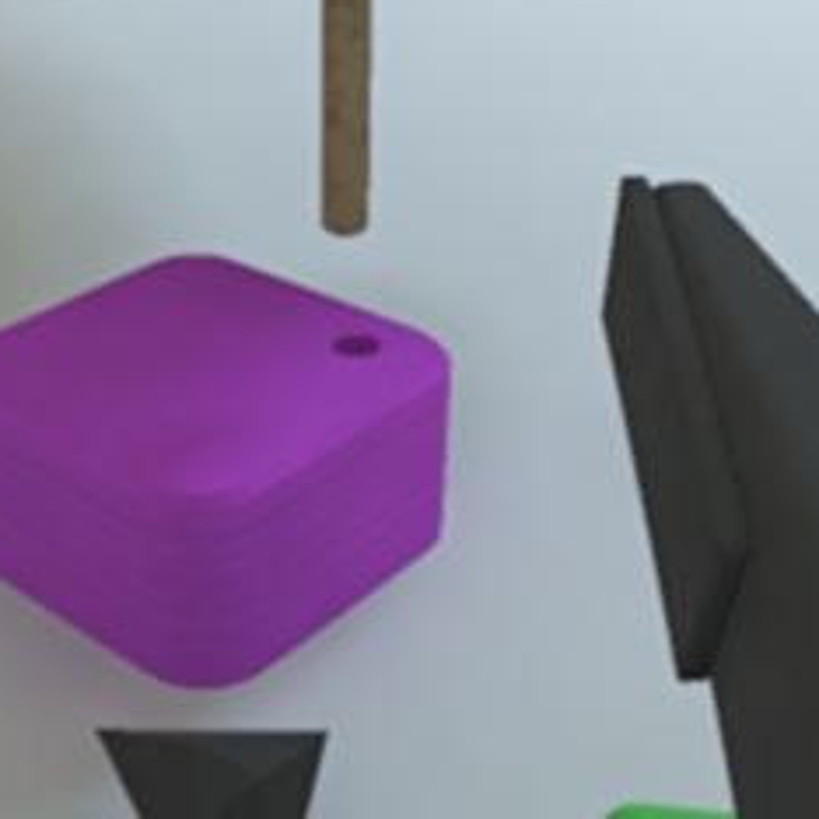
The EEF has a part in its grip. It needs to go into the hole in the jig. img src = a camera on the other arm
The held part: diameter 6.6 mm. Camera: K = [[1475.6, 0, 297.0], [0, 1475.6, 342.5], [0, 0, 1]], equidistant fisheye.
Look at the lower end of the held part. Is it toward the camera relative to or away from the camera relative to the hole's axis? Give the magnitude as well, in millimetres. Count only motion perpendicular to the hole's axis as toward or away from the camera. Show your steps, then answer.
Tip at (344, 230), hole at (355, 344)
Gap along the axis ≈ 20.0 mm
Pushed straight in, it lands at (343, 361)
Its miss has a component of 17.3 px toward the camera
Scale that way ≈ 3.35 px/mm
Offset = 17.3 / 3.35 = 5.2 mm
Answer: toward, 5.2 mm
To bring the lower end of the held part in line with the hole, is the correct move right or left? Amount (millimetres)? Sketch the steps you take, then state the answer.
Tip at (344, 230), hole at (355, 344)
Gap along the axis ≈ 20.0 mm
Pushed straight in, it lands at (343, 361)
Its miss has a component of 12.4 px left
Scale that way ≈ 7.08 px/mm
Offset = 12.4 / 7.08 = 1.8 mm
Answer: right, 1.8 mm
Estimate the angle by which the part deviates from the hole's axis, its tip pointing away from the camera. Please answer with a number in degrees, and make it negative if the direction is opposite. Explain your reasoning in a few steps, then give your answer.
Tip at (344, 230)
30 mm back along its center line: (346, 12)
If it were straight, that would be at (346, 12)
The difference has a component of 0.0 px toward the camera
At about 2.05 px/mm, that's 0.0 / 2.05 = 0.0 mm
Its upper end leans asin(0.0 / 30) = 0° that way
Answer: 0
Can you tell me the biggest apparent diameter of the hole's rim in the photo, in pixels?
49 px
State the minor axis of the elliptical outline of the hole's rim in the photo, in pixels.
23 px
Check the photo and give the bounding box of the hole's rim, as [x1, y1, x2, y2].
[331, 332, 380, 355]
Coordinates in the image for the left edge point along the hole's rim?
(331, 343)
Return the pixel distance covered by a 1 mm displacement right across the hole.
7.0
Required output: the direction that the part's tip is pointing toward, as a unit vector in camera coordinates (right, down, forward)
[0.00, 0.88, 0.47]
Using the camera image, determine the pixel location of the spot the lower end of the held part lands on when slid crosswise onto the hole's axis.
(357, 215)
